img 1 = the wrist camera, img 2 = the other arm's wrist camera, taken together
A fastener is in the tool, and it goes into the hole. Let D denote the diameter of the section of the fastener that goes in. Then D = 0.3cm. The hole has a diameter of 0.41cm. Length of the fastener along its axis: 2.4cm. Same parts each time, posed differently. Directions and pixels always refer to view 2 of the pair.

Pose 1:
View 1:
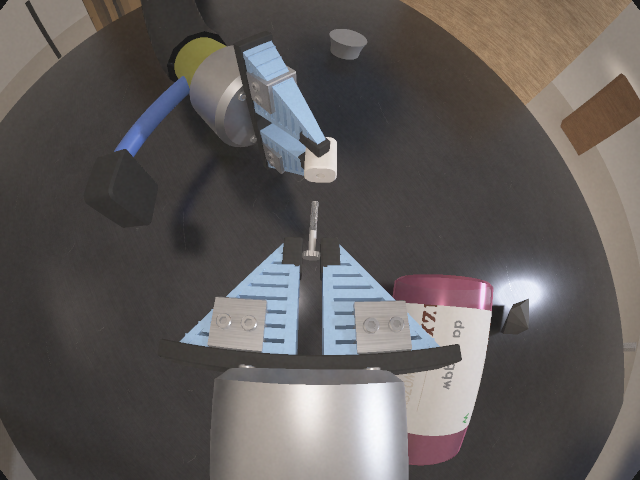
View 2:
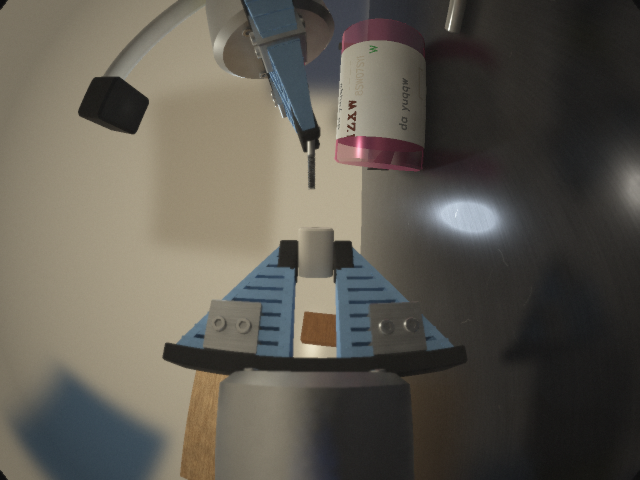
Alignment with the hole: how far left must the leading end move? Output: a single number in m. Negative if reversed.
-0.0022

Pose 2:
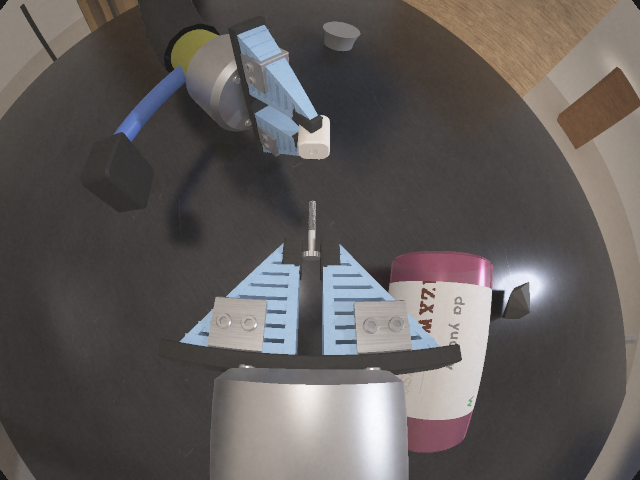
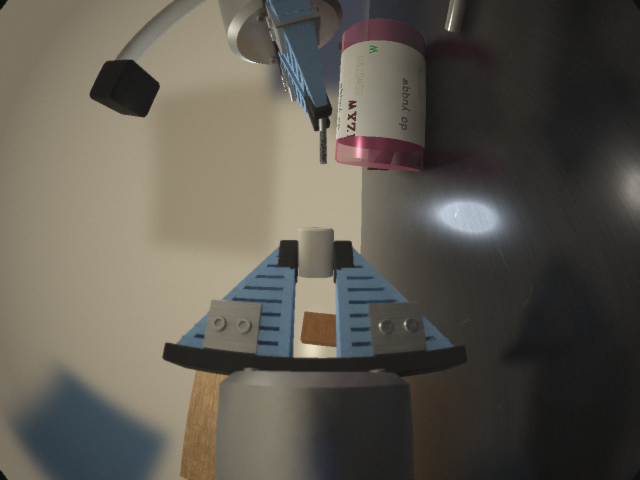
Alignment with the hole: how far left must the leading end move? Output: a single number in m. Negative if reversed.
0.0022

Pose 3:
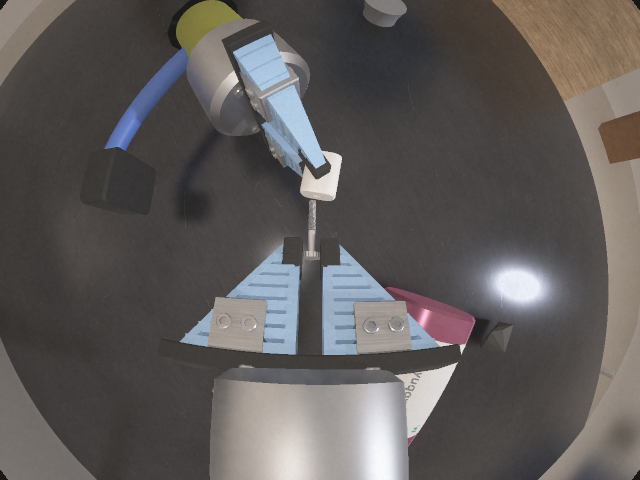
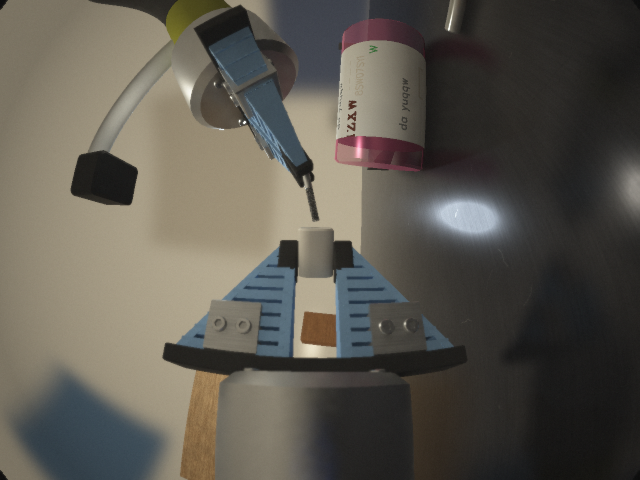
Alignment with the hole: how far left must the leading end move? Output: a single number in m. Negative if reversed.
-0.0003

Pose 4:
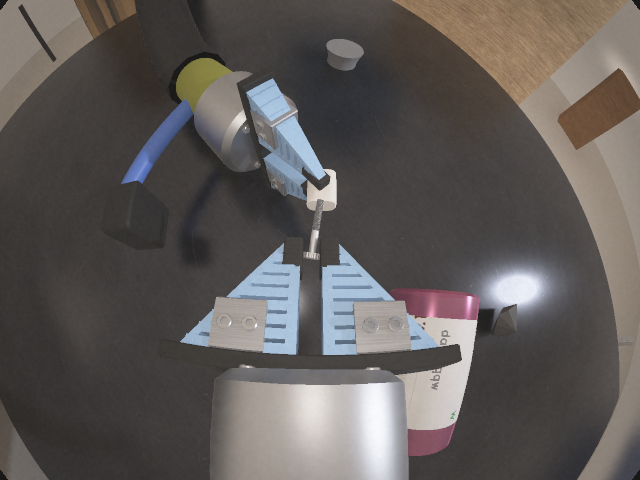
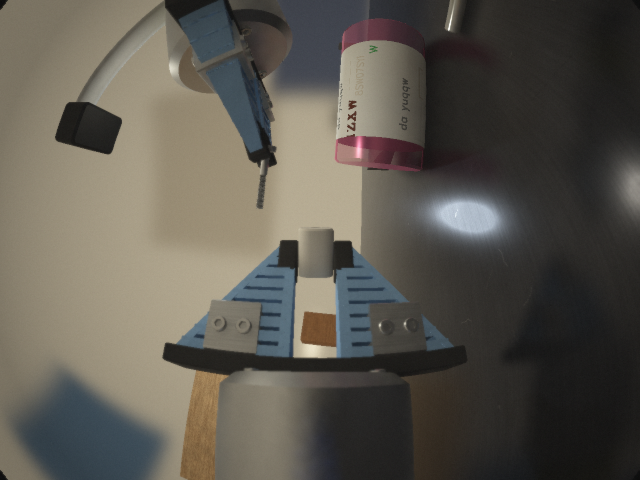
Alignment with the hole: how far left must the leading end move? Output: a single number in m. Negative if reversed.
-0.0223

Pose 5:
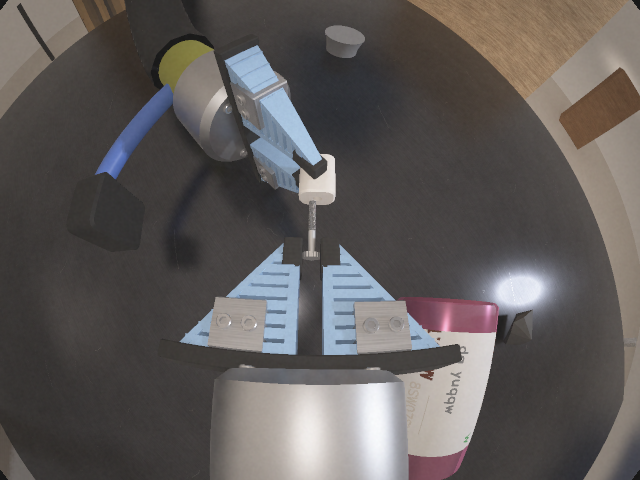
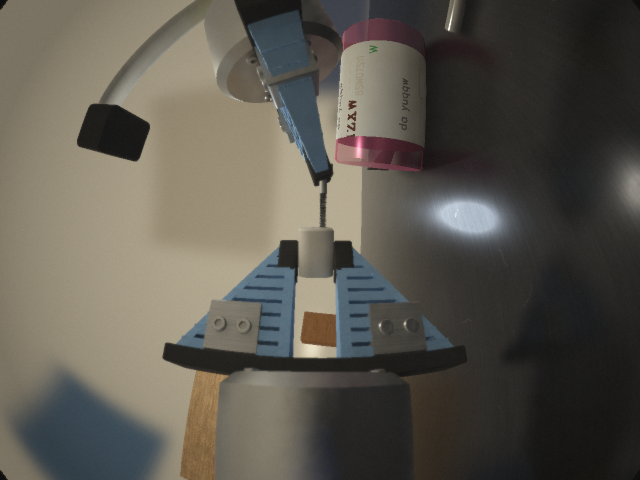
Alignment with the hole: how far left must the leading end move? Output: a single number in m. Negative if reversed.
0.0022
